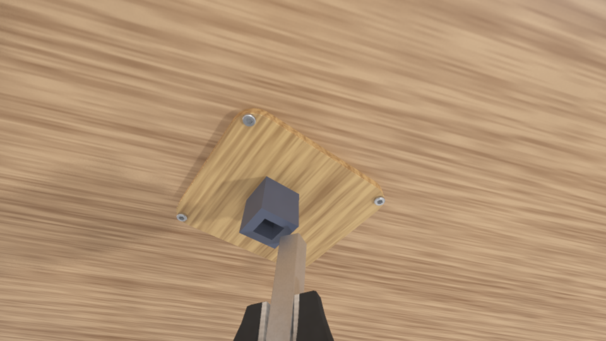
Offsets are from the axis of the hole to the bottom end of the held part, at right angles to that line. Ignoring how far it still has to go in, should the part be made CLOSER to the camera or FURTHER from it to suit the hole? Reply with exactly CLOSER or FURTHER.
CLOSER

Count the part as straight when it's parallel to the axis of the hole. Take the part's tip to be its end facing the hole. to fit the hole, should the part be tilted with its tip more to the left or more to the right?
left

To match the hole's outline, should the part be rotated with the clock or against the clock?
against

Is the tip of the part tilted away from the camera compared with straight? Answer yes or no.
no

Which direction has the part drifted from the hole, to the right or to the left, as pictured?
It has drifted to the right.

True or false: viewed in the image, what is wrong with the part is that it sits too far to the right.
True
